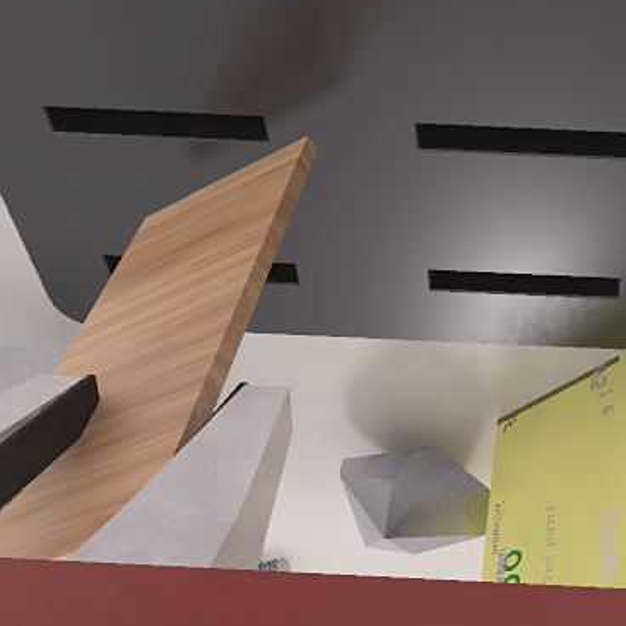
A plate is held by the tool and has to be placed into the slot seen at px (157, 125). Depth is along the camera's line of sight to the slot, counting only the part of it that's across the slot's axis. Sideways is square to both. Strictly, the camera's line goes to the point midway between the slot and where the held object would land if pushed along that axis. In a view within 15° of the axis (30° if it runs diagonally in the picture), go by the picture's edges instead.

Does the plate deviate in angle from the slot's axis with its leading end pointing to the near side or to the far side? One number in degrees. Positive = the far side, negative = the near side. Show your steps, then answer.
If it were straight, the plate would be seen about 38° from end-on
It's seen about 38° from end-on
Its back end leans 38 - 38 = 0°
So: 0
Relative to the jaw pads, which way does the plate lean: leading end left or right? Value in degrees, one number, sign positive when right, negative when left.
0
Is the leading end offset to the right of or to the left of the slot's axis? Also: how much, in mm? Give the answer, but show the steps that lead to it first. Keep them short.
Leading end at (229, 183), slot at (157, 125)
Gap along the axis ≈ 9.4 mm
Pushed straight in, it lands at (245, 150)
Its miss has a component of 89.3 px right
Scale that way ≈ 7.33 px/mm
Offset = 89.3 / 7.33 = 12.2 mm
So: Right, 12.2 mm
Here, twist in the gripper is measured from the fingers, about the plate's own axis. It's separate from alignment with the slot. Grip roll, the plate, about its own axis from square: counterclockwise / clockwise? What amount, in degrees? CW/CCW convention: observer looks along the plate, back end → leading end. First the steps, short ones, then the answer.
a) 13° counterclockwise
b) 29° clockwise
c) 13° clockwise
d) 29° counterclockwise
Across its leading end, its midline runs from (223, 177) to (234, 189)
Square in the fingers, that would run from (227, 176) to (230, 190)
So it's rolled about 29° counterclockwise
So: d
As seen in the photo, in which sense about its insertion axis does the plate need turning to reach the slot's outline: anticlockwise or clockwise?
clockwise
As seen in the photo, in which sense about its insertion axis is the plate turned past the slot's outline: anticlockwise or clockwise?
anticlockwise
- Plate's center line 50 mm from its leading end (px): (104, 433)
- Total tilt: 0°
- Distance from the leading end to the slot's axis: 13.0 mm
